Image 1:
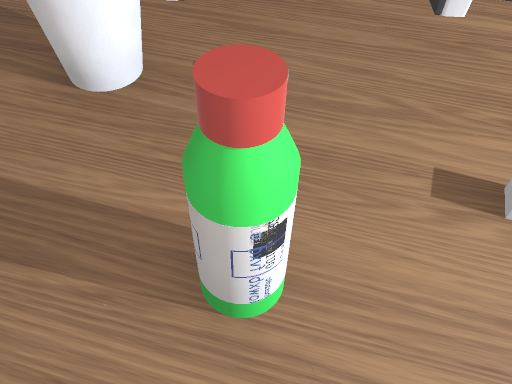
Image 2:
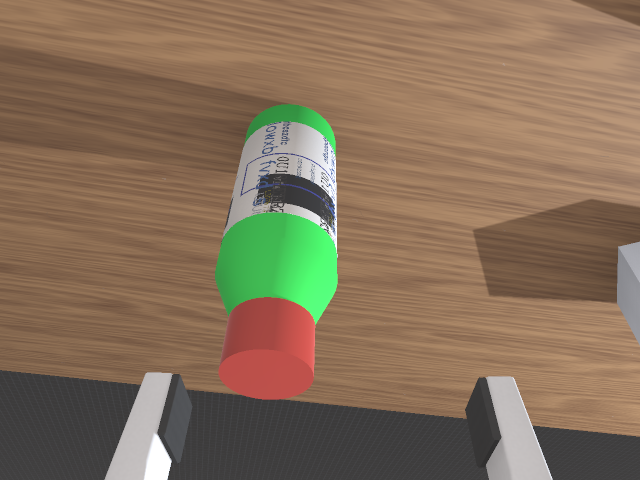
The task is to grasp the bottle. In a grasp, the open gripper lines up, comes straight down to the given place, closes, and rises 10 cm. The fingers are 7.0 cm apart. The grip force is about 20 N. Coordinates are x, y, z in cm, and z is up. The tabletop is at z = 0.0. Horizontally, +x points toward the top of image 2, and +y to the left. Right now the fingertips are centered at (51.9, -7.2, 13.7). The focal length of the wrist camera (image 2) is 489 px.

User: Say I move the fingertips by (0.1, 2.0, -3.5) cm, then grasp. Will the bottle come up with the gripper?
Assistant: No.

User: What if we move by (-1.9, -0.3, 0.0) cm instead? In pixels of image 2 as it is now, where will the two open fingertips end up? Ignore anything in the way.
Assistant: (212, 425) and (467, 428)

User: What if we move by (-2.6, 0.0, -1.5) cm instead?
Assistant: (213, 388) and (442, 391)
